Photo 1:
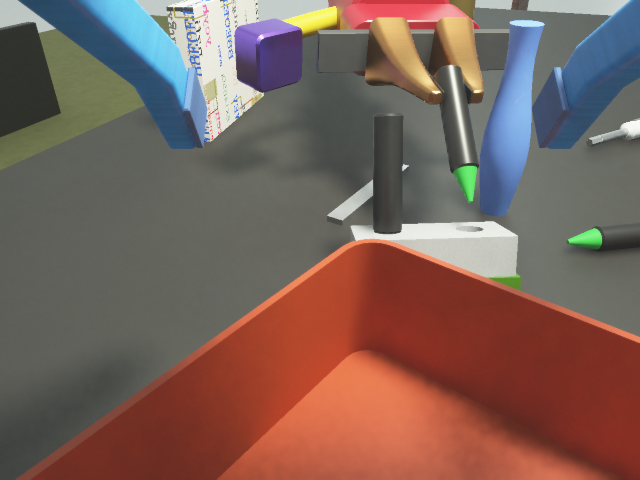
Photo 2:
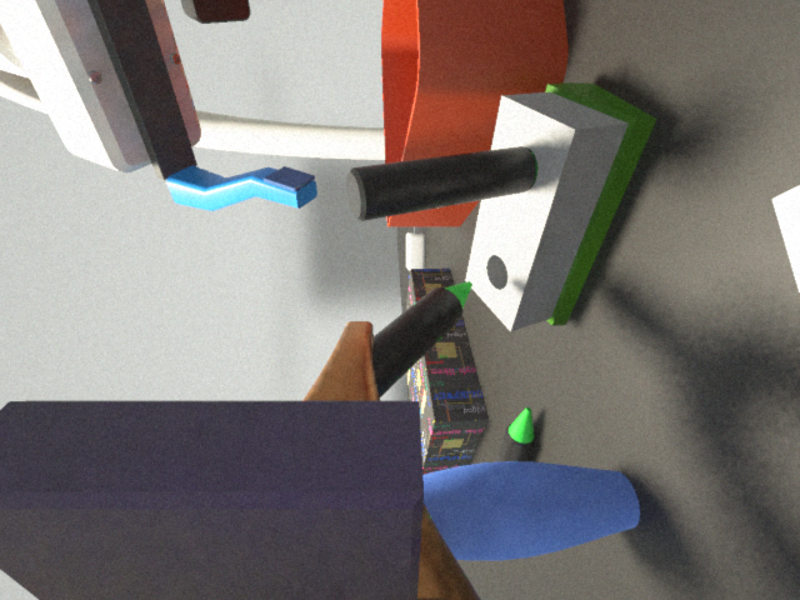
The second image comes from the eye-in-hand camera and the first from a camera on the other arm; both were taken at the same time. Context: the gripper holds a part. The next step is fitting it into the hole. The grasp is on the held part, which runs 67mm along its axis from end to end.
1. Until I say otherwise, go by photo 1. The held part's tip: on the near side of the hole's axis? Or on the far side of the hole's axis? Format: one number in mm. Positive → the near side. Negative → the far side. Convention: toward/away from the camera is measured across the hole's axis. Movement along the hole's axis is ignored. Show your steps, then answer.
Photo 1: tip at (470, 201), hole at (469, 228)
Photo 2: tip at (469, 284), hole at (496, 272)
Let g be the gap along the axis, d the offset away from photo 1's camera, and s the offset to the right in photo 1
s ≈ -0.1 mm
In photo 1 it looks 12.4 mm out along the axis: 0.98 g + 0.21 d = 12.4
In photo 2 it looks 1.6 mm across the axis (down is positive): 0.87 d + 0.49 s = 1.6
Solving: g = 12.2 mm, d = 1.9 mm
Answer: -1.9

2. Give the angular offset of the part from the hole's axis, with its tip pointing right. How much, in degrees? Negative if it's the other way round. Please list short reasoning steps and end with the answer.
Tip at (470, 201)
50 mm back along its center line: (453, 102)
If it were straight, that would be at (475, 86)
The difference has a component of 22.2 px left
At about 2.28 px/mm, that's 22.2 / 2.28 = 9.7 mm
Its rear end leans asin(9.7 / 50) = 11° that way, so its tip points right
Answer: 11

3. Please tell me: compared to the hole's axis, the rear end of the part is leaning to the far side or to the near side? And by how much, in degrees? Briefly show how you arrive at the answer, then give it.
If it were straight, the part would be seen about 80° from end-on
It's seen about 107° from end-on
Its rear end leans 107 - 80 = 27° to the far side, so its tip points to the near side
Answer: far side, 27 degrees

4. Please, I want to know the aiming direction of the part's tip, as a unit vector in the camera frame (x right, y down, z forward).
[0.09, 0.96, -0.26]

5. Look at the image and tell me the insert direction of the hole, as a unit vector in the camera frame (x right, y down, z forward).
[0.02, 0.97, 0.24]

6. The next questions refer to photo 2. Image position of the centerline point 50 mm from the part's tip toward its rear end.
(375, 367)

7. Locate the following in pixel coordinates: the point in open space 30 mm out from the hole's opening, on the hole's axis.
(420, 291)

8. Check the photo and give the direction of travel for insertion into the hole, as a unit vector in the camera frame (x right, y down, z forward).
[0.91, -0.23, 0.34]

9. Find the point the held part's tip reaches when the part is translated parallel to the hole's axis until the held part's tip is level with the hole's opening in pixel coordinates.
(499, 276)

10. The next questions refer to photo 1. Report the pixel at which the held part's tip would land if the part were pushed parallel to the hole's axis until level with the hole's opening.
(469, 227)
